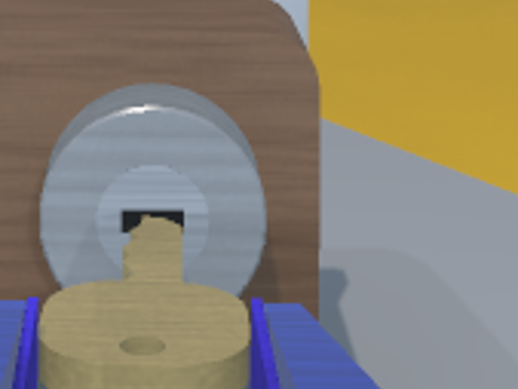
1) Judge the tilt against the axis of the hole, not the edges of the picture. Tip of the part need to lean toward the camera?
Yes

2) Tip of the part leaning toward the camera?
No
